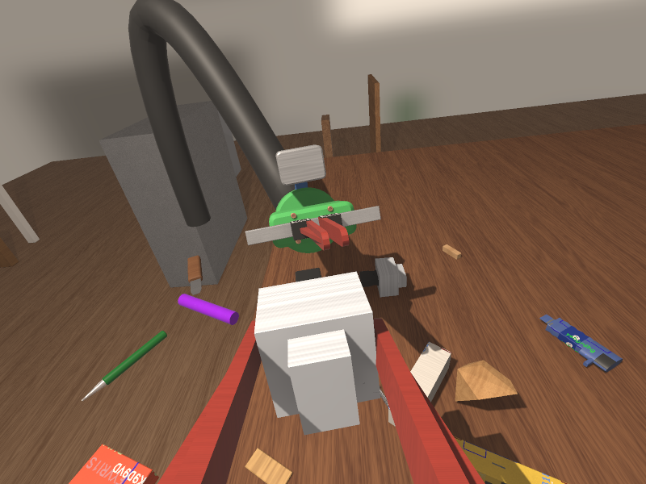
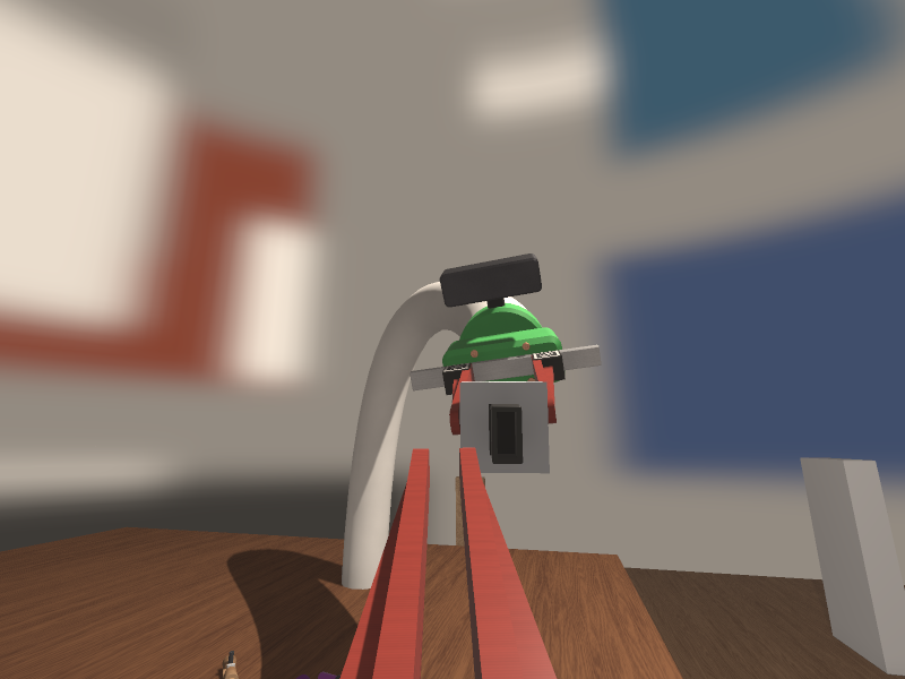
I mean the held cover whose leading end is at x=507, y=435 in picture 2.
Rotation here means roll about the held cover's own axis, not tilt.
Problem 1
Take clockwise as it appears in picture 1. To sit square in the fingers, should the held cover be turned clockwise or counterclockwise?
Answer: clockwise

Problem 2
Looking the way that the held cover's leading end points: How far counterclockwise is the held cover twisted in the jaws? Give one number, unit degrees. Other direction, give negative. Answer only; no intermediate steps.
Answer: 7

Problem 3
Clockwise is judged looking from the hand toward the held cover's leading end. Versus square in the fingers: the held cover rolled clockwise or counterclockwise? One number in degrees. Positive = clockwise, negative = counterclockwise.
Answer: -7

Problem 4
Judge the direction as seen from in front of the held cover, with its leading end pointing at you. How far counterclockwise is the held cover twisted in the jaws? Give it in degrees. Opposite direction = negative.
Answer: -7
